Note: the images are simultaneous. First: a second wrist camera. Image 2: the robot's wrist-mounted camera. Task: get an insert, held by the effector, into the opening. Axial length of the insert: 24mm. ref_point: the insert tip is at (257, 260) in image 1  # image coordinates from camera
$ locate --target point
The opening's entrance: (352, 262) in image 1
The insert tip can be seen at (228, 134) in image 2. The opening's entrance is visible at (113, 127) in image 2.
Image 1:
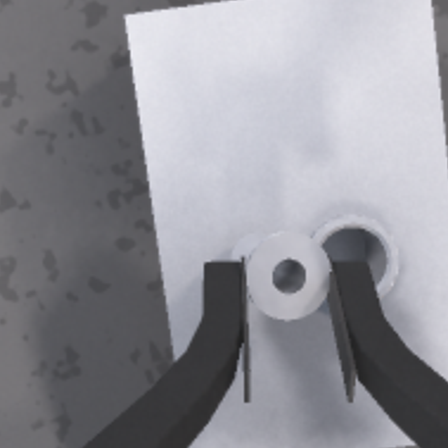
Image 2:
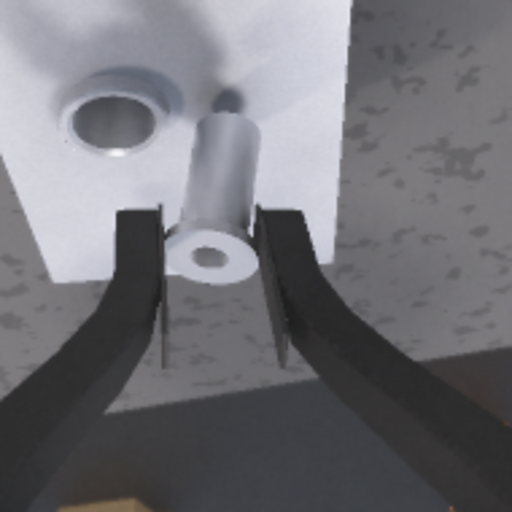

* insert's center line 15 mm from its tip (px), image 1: (275, 269)
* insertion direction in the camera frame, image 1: [0.00, -0.12, 0.99]
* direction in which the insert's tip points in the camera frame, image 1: [-0.17, -0.12, 0.98]
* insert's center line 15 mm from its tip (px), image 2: (216, 207)
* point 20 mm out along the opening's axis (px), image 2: (112, 227)
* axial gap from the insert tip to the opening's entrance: 1.1 mm
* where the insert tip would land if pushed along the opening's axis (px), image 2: (227, 129)
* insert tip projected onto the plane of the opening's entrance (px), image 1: (257, 259)
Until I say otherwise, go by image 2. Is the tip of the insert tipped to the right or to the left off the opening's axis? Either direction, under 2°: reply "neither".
right
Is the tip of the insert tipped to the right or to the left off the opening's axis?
right
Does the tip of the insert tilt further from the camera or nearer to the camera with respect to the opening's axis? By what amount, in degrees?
1° further
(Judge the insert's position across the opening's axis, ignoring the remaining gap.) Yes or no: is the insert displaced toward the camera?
No
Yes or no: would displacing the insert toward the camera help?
Yes
